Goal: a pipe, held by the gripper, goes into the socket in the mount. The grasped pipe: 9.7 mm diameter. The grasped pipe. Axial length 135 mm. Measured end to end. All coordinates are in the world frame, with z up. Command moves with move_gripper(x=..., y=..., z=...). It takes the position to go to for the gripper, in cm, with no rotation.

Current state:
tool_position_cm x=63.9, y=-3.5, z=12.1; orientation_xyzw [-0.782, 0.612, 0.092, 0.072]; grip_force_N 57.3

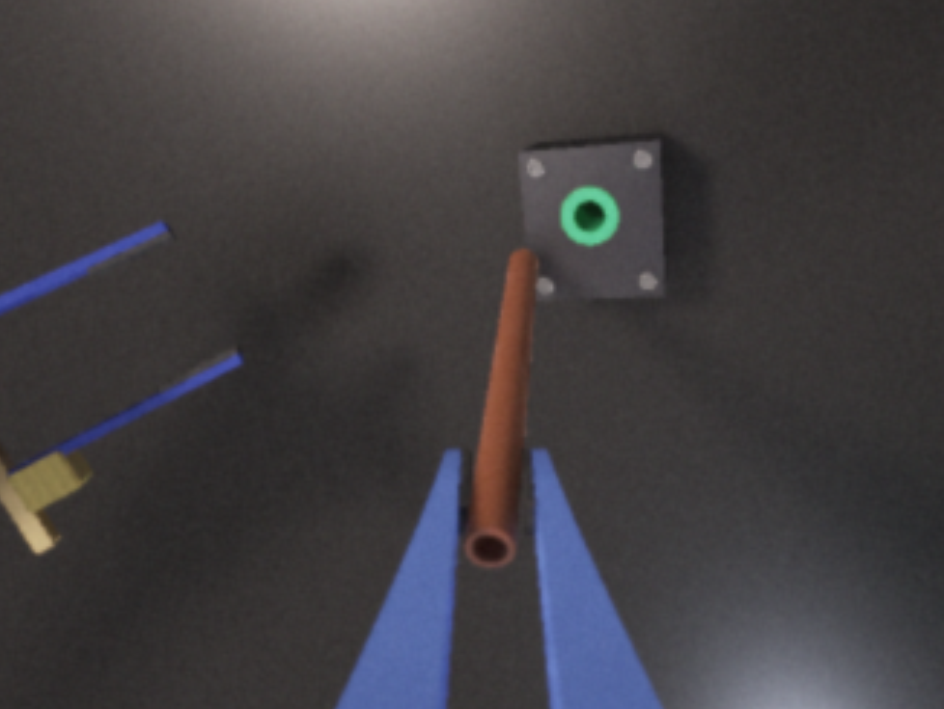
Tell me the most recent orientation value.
[-0.782, 0.612, 0.092, 0.072]
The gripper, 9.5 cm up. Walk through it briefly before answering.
Now at x=63.9, y=-3.5, z=12.1
Move by x=0.0, y=0.0, z=9.5
x: 63.9 + 0.0 = 63.9
y: -3.5 + 0.0 = -3.5
z: 12.1 + 9.5 = 21.6
So: move_gripper(x=63.9, y=-3.5, z=21.6)
